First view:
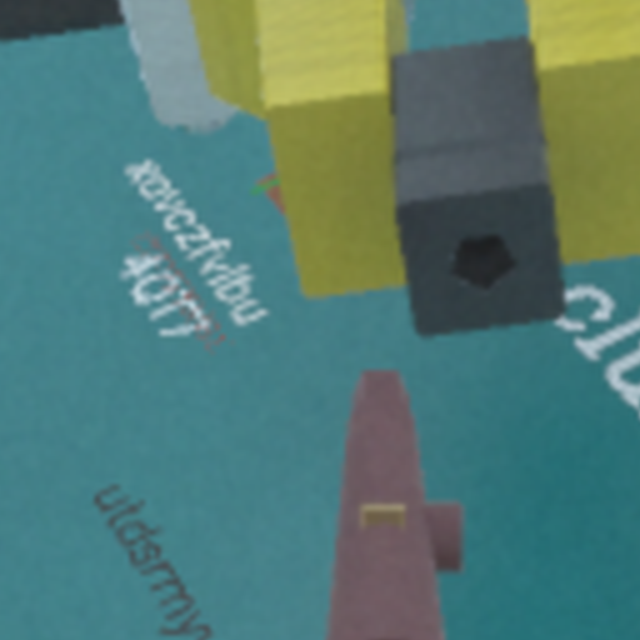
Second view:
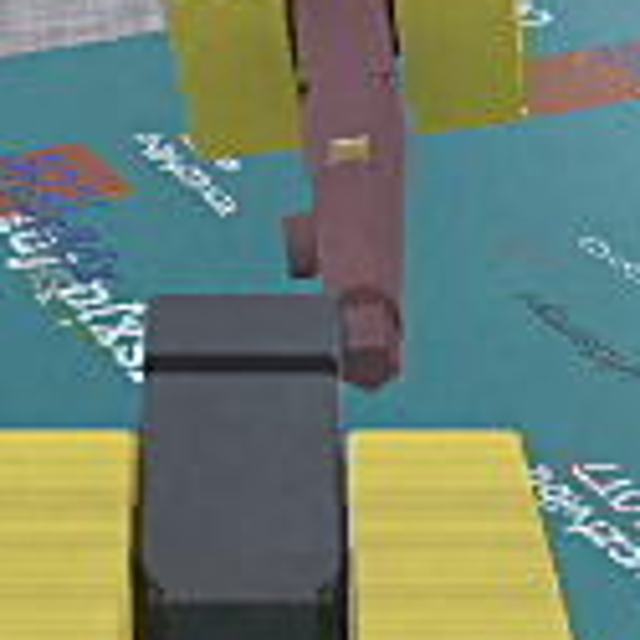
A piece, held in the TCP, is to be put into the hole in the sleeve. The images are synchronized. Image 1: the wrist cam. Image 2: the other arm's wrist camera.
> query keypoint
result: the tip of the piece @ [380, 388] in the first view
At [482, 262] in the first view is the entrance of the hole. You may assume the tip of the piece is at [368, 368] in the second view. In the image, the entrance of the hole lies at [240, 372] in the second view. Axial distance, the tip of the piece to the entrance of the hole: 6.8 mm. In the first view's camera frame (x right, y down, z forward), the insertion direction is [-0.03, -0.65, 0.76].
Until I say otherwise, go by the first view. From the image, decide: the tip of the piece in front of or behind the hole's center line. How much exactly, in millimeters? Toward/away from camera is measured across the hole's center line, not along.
behind, 5.7 mm
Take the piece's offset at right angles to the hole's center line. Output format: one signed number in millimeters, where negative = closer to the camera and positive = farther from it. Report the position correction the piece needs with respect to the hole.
-5.7
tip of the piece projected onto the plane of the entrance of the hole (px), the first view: [379, 334]
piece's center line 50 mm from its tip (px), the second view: [345, 19]
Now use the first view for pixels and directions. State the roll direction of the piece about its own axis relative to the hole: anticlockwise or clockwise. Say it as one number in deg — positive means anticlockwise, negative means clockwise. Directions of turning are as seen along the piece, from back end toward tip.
-9
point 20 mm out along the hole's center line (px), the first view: [496, 428]
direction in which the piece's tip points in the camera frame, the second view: [-0.01, 0.56, -0.83]
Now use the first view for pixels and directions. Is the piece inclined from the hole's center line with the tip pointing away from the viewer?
no
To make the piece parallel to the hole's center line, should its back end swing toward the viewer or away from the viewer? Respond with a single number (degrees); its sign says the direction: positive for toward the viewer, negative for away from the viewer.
3
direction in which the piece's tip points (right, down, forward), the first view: [-0.03, -0.69, 0.72]
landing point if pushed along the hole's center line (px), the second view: [373, 436]
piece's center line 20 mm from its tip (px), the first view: [384, 582]
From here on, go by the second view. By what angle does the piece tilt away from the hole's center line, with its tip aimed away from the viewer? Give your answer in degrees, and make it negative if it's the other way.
-3
